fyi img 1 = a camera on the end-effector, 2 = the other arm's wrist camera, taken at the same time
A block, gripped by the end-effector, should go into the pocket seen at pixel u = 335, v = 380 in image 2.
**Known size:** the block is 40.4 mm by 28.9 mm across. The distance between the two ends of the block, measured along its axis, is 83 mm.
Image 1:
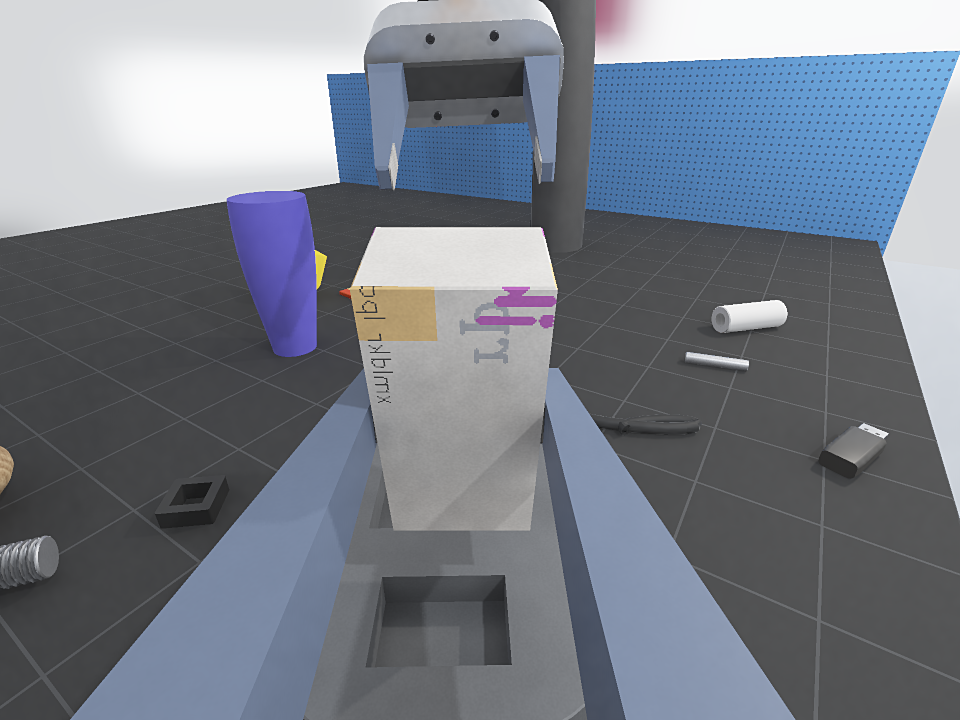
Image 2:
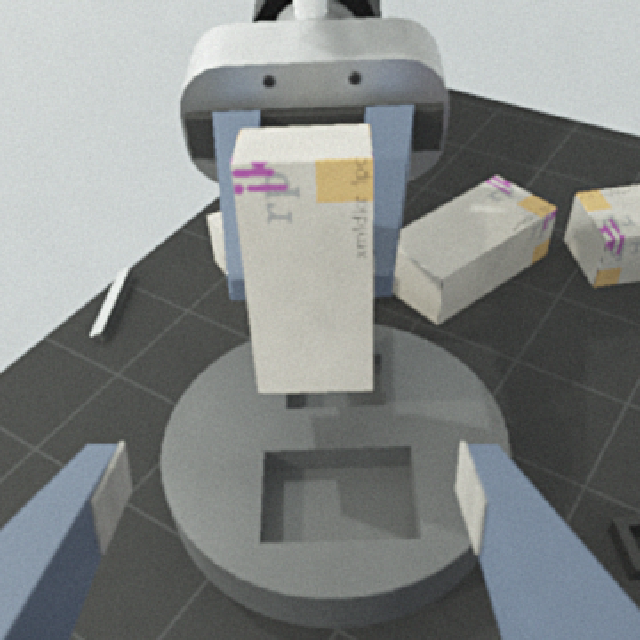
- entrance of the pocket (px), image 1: [441, 617]
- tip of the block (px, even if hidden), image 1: [463, 490]
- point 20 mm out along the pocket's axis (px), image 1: [439, 572]
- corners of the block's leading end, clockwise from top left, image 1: [406, 456], [521, 457], [528, 530], [395, 529]
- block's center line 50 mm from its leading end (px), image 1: [459, 370]
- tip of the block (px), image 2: [316, 369]
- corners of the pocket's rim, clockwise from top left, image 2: [287, 357], [381, 353], [386, 405], [286, 408]
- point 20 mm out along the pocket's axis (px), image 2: [334, 346]
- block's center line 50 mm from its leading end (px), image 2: [309, 244]
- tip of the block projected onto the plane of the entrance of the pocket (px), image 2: [319, 421]
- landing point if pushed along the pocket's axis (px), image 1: [464, 557]

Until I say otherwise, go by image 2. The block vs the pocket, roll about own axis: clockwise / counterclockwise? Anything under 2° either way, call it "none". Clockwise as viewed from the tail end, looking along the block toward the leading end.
none

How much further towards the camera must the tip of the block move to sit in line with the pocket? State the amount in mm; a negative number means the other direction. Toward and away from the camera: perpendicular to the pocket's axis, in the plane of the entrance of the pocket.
-22.0

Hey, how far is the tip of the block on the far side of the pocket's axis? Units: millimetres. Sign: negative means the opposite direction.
-22.0

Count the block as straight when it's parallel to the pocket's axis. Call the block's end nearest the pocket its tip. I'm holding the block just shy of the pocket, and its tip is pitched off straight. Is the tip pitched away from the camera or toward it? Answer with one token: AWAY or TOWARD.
TOWARD

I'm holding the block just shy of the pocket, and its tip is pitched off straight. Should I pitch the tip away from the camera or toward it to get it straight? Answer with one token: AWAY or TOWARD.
AWAY
